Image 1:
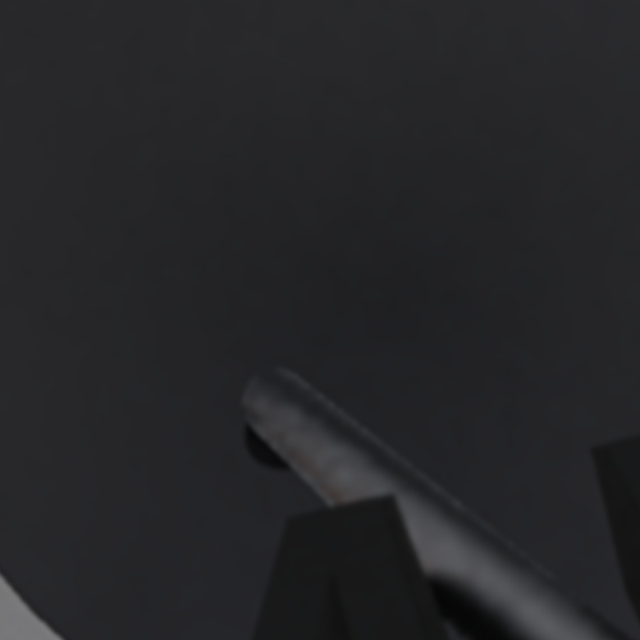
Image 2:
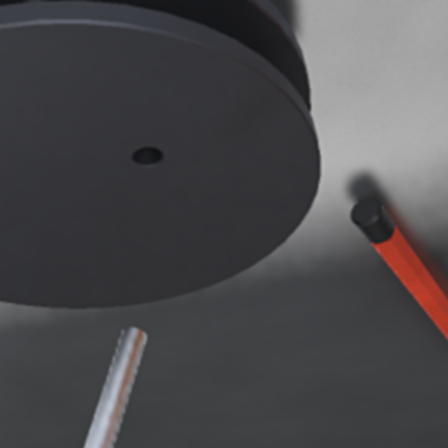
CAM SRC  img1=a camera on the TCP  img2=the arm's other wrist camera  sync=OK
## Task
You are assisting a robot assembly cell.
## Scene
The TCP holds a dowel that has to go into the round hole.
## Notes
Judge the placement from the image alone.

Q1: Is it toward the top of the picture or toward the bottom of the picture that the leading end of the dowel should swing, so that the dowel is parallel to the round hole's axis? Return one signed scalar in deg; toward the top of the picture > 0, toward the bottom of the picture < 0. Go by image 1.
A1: -1

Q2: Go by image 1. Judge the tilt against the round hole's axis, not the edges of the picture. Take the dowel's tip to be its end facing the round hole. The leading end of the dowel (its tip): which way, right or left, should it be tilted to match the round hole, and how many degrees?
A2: Right, 18°

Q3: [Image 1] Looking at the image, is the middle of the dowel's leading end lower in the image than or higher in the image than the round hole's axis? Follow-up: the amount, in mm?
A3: higher, 11.5 mm
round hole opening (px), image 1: (276, 437)
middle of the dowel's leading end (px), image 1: (276, 403)
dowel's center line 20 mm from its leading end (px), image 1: (388, 503)
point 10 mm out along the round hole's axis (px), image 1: (276, 468)
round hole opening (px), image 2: (147, 157)
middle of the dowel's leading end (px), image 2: (134, 334)
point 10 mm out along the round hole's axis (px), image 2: (149, 199)
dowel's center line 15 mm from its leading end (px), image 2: (113, 401)
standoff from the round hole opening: 33.5 mm
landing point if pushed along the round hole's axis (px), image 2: (129, 189)
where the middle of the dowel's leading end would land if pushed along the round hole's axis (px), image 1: (276, 315)

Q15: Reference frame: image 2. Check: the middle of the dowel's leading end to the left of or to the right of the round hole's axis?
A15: left

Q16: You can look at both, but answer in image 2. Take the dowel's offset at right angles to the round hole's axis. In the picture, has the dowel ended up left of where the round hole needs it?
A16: Yes
